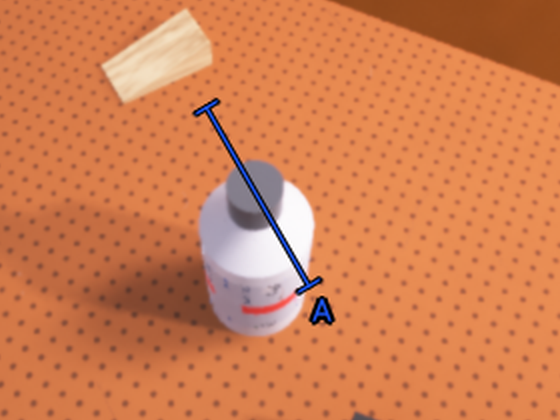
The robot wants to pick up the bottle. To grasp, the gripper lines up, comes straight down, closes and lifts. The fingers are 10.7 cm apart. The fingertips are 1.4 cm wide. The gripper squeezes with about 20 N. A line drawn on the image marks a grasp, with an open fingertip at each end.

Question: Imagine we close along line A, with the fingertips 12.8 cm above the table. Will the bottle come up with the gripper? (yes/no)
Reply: yes
